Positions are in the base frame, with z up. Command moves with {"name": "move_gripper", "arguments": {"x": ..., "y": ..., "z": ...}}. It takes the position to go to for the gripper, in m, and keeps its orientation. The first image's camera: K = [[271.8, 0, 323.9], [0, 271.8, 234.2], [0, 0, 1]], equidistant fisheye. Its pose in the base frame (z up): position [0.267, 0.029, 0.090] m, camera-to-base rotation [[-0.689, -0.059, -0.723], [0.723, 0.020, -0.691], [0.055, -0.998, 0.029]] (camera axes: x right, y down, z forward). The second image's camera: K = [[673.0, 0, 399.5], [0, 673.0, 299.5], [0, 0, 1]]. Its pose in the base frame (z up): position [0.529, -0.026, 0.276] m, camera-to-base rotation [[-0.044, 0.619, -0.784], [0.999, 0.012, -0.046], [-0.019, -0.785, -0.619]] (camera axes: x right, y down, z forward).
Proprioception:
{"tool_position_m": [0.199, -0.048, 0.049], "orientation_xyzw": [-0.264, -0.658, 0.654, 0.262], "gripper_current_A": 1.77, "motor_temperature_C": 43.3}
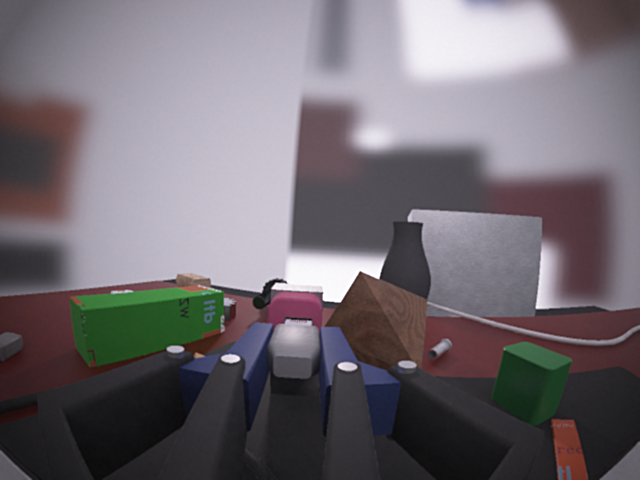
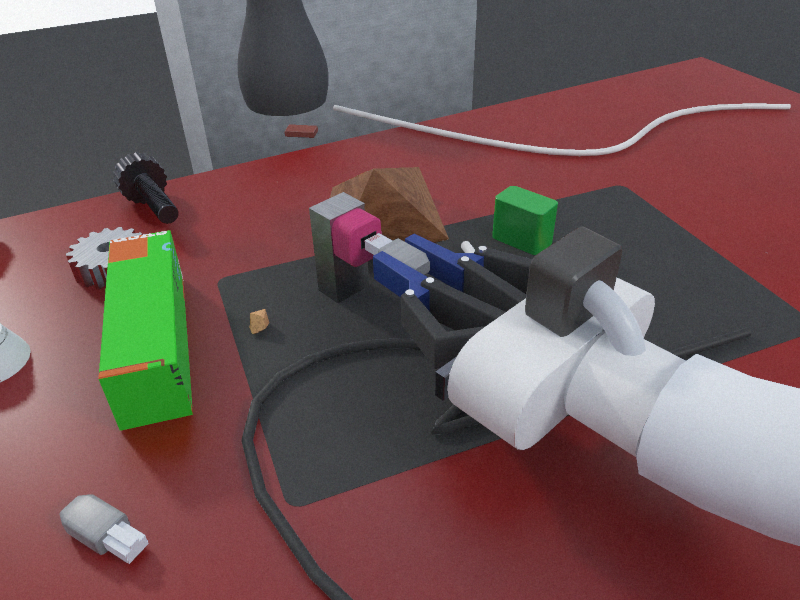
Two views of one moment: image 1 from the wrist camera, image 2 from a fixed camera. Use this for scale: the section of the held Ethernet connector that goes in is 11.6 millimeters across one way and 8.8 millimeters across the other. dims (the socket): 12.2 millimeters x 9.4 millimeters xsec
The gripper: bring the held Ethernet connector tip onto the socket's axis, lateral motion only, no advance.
{"name": "move_gripper", "arguments": {"x": 0.199, "y": -0.048, "z": 0.049}}
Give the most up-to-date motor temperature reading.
43.3 C
